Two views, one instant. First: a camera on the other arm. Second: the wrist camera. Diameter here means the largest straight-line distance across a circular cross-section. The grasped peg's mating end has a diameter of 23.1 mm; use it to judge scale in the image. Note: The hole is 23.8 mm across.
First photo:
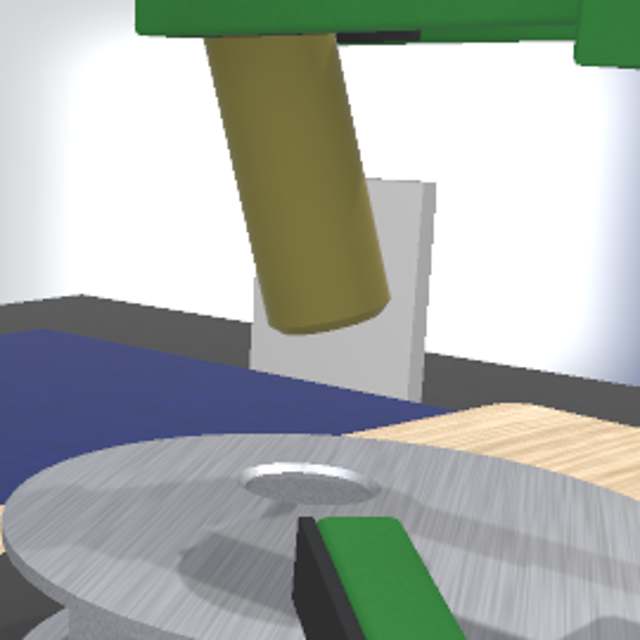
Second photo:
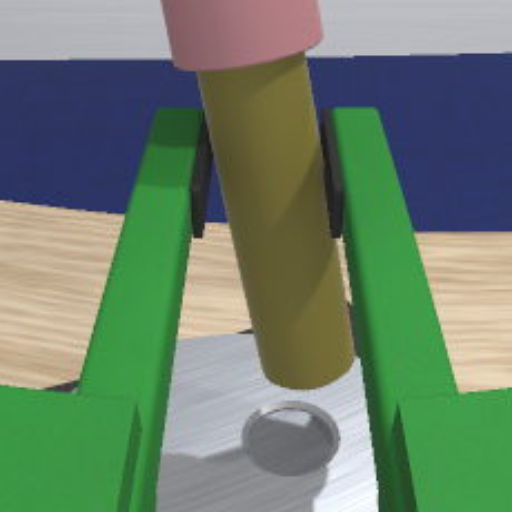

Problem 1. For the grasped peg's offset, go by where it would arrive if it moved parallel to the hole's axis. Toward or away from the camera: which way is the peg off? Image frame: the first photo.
Away from the camera

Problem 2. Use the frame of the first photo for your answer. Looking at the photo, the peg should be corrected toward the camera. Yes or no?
Yes

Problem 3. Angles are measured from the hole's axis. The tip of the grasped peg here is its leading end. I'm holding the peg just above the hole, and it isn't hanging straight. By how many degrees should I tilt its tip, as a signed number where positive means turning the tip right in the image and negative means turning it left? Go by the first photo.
-15°
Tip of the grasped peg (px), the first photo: (330, 321)
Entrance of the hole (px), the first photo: (308, 483)
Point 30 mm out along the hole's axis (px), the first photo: (317, 329)
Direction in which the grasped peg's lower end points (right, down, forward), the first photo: [0.25, 0.96, 0.16]
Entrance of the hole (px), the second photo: (290, 437)
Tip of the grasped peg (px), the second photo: (309, 366)
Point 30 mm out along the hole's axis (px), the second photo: (293, 369)
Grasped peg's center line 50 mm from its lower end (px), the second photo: (274, 187)
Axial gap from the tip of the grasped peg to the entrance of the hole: 31.2 mm
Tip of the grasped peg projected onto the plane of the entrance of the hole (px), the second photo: (305, 437)
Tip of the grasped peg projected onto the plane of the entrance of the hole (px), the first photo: (321, 479)
